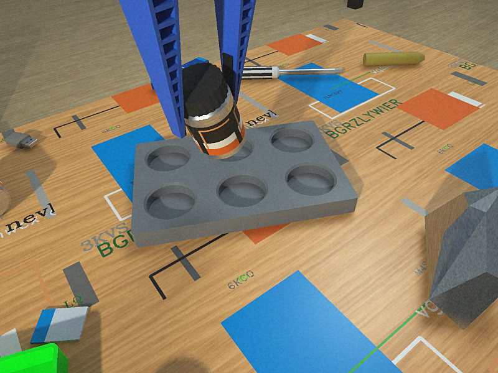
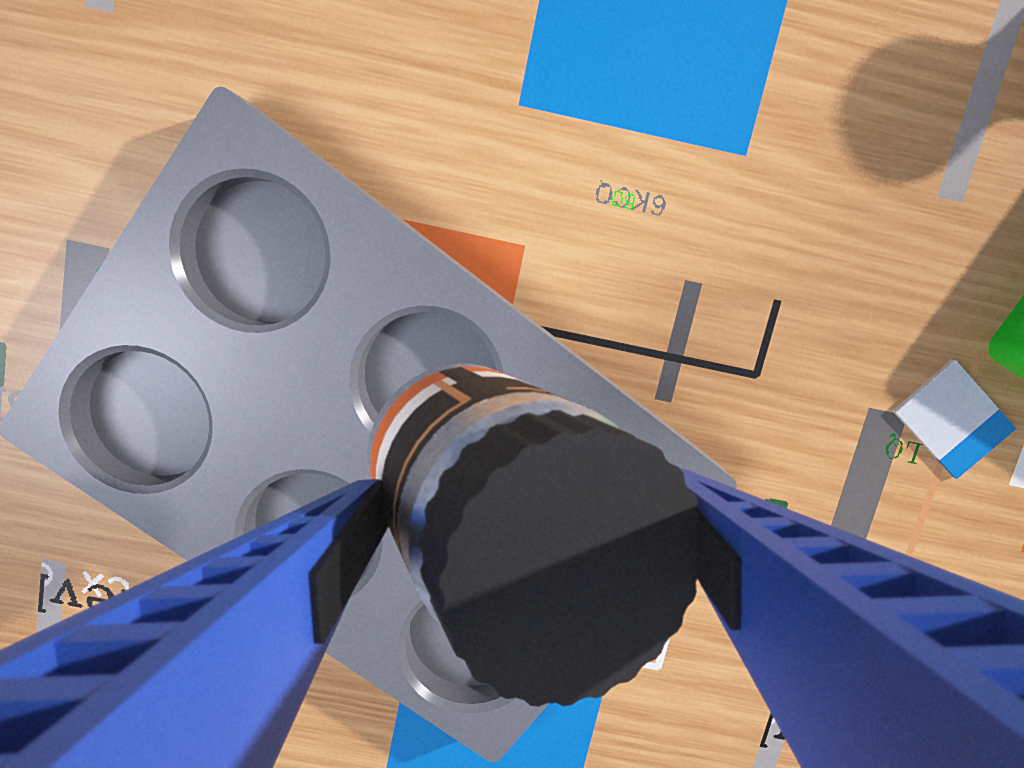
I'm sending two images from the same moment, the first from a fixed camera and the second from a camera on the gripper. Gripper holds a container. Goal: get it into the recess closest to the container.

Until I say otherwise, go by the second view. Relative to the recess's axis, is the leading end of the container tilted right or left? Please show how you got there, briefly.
Leading end at [457, 451]
50 mm back along its center line: [551, 541]
If it were straight, that would be at [425, 561]
The difference has a component of 125.4 px right
At about 7.45 px/mm, that's 125.4 / 7.45 = 16.8 mm
Its tail end leans asin(16.8 / 50) = 20° that way, so its leading end points left
Answer: left

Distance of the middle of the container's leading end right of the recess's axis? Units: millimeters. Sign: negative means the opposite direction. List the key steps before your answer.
Leading end at [457, 451], recess at [426, 383]
Gap along the axis ≈ 56.9 mm
Pushed straight in, it lands at [473, 395]
Its miss has a component of 46.3 px right
Scale that way ≈ 3.39 px/mm
Offset = 46.3 / 3.39 = 13.7 mm
Answer: +13.7

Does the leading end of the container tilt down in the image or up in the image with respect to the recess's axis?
down

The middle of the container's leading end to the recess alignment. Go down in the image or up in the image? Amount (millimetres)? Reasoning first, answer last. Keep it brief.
Leading end at [457, 451], recess at [426, 383]
Gap along the axis ≈ 56.9 mm
Pushed straight in, it lands at [473, 395]
Its miss has a component of 11.9 px down in the image
Scale that way ≈ 3.33 px/mm
Offset = 11.9 / 3.33 = 3.6 mm
Answer: up, 3.6 mm
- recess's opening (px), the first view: [242, 188]
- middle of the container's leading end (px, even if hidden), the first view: [223, 140]
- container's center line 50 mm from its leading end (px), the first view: [200, 93]
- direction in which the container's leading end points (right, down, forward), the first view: [0.23, 0.51, 0.83]
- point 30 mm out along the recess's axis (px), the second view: [411, 406]
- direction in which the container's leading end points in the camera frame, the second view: [-0.34, -0.15, 0.93]
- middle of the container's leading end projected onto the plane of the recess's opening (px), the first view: [228, 195]

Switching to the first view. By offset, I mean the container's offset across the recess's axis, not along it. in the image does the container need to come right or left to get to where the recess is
right

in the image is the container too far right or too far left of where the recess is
too far left
